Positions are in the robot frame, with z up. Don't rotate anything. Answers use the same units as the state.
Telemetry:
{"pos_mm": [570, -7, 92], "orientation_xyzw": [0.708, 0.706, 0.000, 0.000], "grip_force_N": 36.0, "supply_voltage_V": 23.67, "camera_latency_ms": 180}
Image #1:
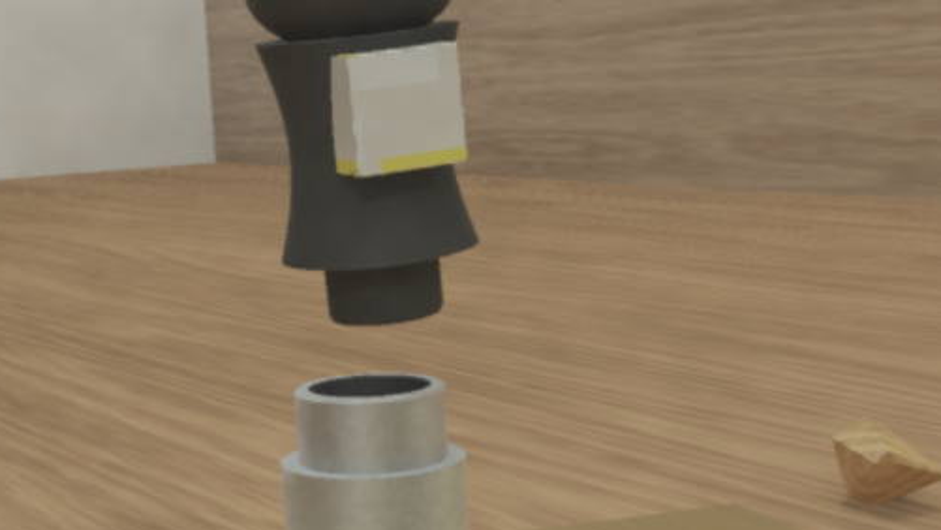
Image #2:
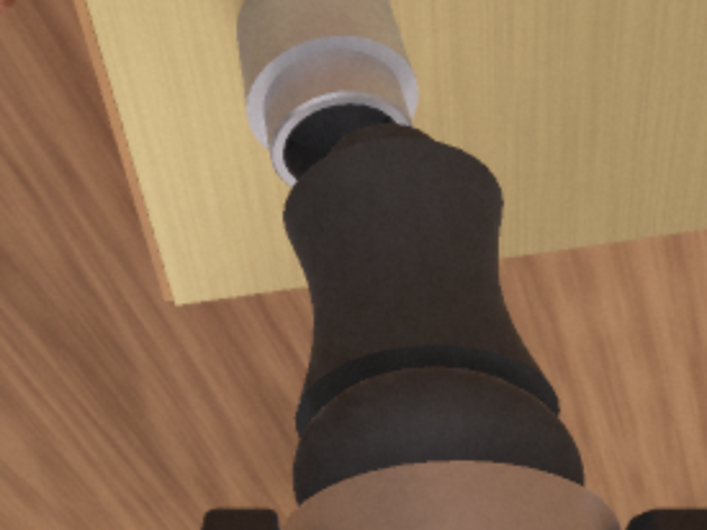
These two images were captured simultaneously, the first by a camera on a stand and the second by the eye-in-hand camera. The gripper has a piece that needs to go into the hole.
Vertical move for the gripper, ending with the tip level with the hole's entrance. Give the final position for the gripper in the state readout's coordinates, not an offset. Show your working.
Now at [570, -7, 92]
Move by [0, 0, -7]
x: 570 + 0 = 570
y: -7 + 0 = -7
z: 92 - 7 = 85
Final answer: [570, -7, 85]

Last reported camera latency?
180 ms
